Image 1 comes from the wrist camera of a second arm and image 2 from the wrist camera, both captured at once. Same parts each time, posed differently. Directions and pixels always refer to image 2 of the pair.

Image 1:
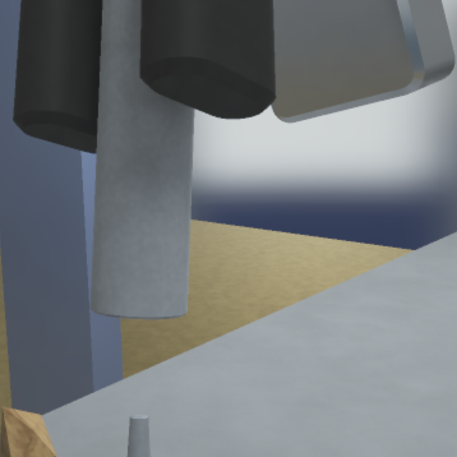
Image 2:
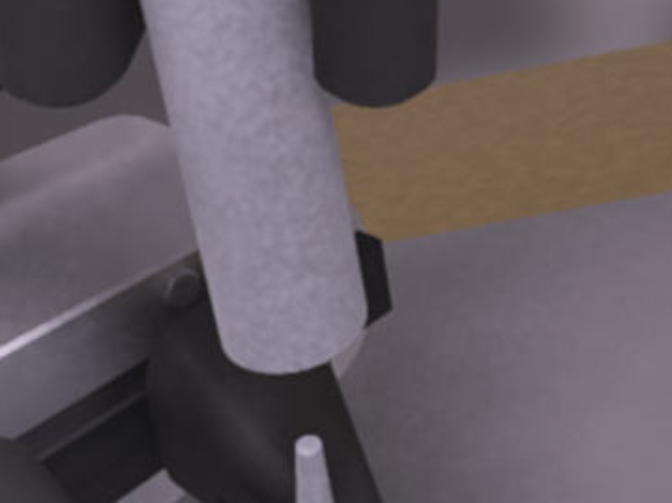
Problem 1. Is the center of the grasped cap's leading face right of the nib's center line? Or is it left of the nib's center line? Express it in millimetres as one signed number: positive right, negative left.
0.0
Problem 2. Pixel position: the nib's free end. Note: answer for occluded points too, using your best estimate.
(308, 445)
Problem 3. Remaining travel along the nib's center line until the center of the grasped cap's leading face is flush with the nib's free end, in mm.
11.5 mm

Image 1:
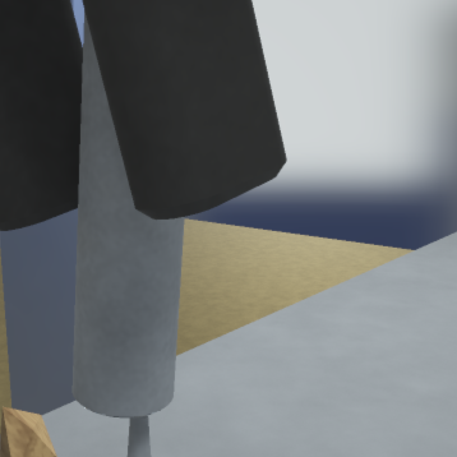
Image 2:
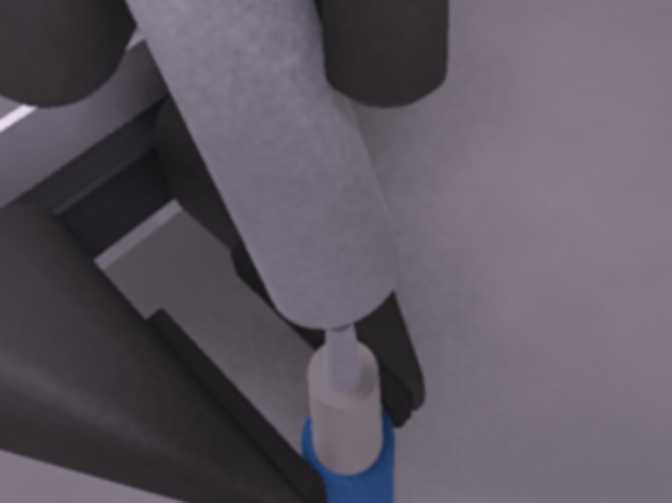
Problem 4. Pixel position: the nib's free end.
(339, 319)
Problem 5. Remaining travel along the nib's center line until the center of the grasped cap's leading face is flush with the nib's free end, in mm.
2.9 mm

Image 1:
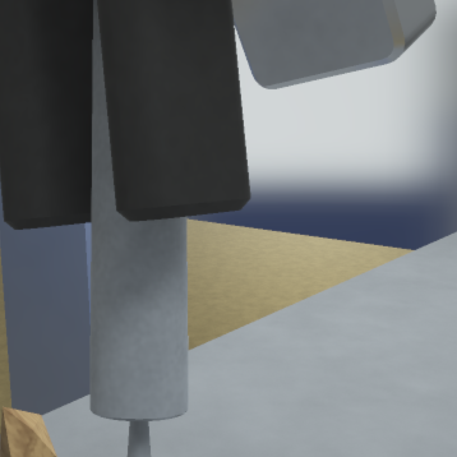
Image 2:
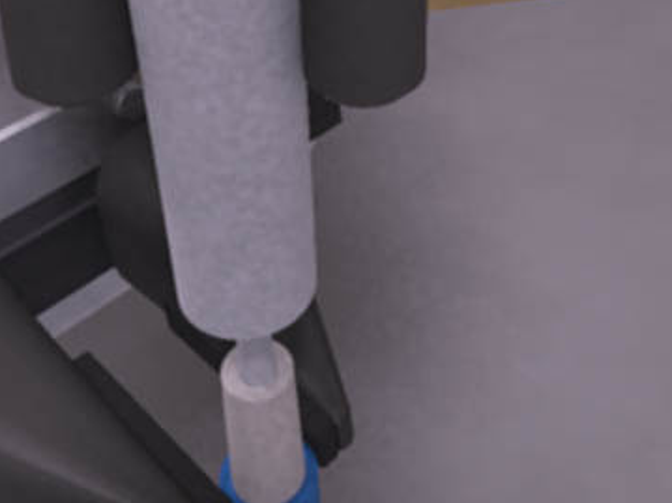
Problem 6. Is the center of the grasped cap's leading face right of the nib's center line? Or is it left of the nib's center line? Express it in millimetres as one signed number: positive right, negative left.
0.0
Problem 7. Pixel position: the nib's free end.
(248, 289)
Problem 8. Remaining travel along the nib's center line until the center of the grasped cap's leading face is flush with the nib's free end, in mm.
0.7 mm
